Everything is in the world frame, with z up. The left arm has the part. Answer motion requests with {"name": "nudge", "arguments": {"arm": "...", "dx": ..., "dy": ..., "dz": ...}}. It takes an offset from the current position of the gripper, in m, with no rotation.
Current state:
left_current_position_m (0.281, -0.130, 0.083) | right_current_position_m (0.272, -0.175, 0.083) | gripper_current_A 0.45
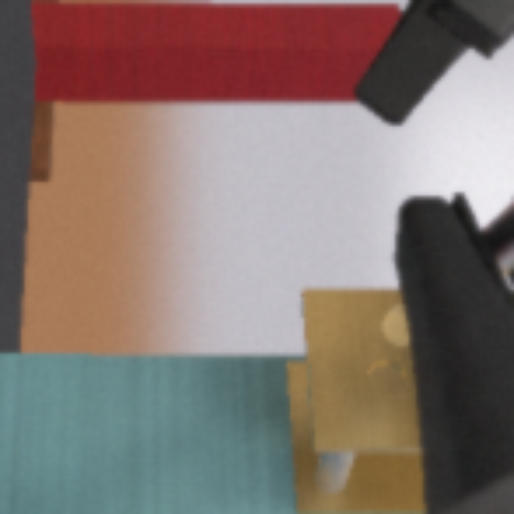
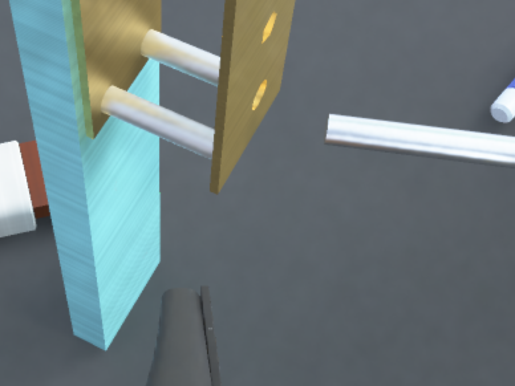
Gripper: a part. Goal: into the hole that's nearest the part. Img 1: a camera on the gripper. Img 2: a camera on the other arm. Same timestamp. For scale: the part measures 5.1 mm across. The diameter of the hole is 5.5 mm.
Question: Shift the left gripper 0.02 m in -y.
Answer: {"name": "nudge", "arguments": {"arm": "left", "dx": 0.000, "dy": -0.020, "dz": 0.000}}
